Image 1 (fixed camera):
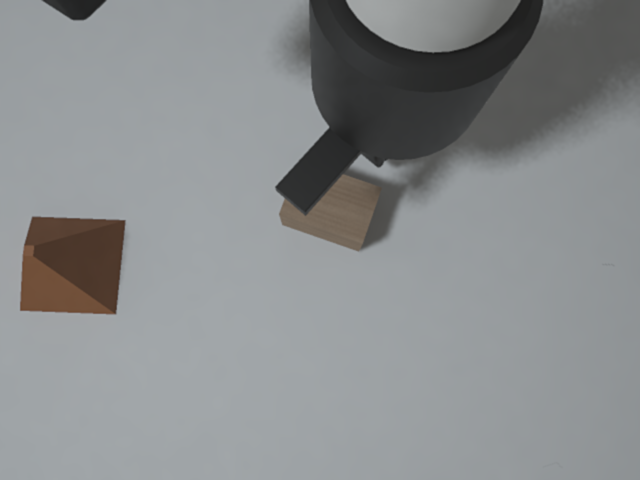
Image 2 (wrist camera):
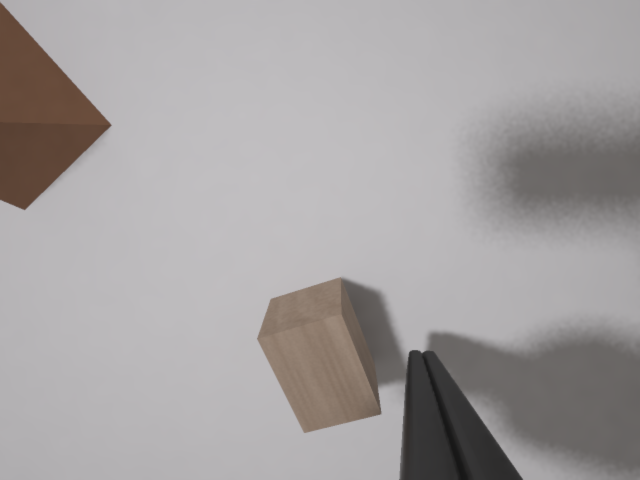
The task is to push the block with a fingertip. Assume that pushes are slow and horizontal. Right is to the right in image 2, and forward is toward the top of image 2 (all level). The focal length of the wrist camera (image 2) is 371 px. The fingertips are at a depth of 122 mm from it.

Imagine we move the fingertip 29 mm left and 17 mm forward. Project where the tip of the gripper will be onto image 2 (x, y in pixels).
(330, 316)

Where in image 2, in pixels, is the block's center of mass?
(322, 353)

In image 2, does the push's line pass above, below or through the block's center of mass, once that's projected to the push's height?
Above it

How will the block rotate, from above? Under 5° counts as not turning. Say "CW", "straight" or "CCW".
CCW
